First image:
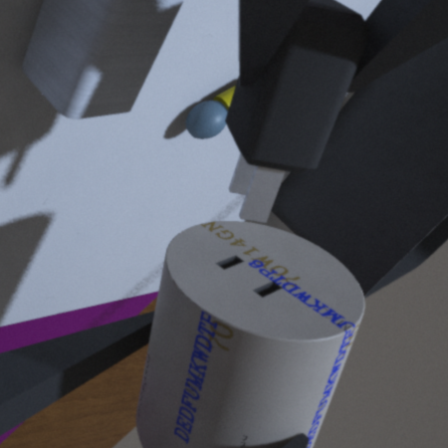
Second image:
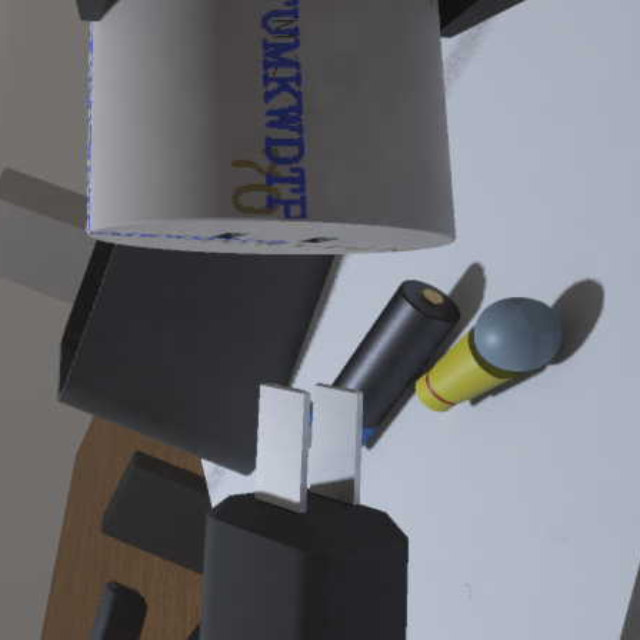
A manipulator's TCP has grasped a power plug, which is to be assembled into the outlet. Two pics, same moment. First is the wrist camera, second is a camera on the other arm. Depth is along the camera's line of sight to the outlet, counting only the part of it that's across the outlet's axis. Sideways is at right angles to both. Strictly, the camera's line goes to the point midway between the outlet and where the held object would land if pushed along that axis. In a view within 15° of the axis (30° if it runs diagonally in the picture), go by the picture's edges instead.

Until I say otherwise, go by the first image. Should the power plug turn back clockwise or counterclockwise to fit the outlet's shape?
counterclockwise
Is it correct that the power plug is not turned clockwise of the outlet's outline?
No
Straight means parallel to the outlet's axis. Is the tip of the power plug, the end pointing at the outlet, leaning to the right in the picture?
No
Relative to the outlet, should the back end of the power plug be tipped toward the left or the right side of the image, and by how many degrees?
Toward the left side, 4.6 degrees
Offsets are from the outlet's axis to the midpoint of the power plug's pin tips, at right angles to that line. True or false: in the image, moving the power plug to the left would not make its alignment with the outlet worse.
False
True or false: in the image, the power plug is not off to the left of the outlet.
False
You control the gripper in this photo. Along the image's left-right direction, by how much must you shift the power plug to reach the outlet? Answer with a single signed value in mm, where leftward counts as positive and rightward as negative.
-5 mm
